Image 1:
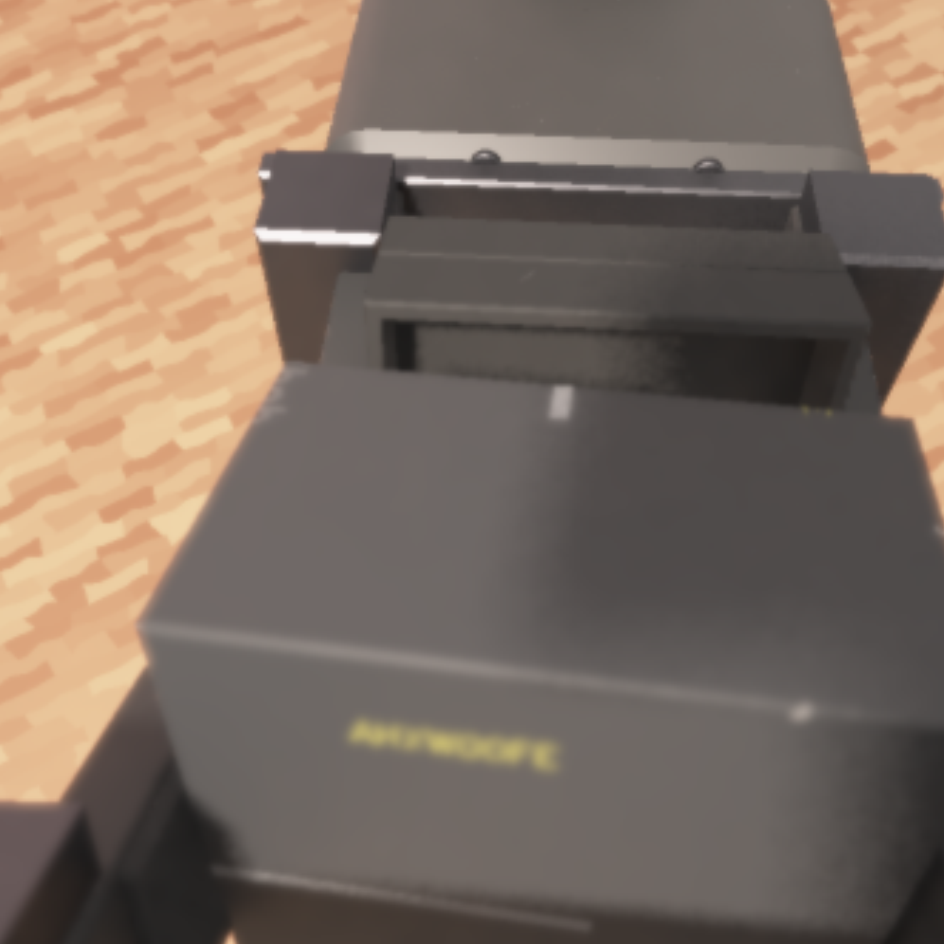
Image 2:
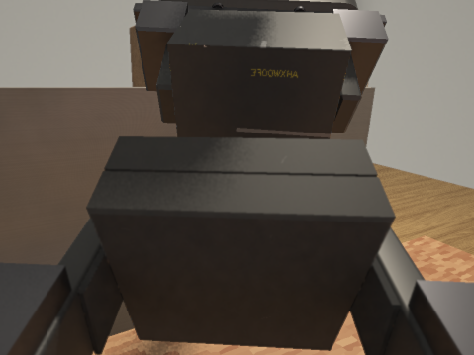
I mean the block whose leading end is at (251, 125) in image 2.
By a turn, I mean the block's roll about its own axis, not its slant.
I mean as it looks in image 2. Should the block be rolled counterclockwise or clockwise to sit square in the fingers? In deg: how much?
3° clockwise
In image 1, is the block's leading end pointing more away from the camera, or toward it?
away
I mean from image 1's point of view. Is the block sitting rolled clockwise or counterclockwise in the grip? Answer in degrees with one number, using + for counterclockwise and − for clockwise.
-3
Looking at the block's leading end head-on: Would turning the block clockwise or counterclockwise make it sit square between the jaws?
clockwise
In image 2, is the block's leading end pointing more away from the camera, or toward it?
toward
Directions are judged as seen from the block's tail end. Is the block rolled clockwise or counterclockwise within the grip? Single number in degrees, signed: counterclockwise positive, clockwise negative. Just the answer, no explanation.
-3
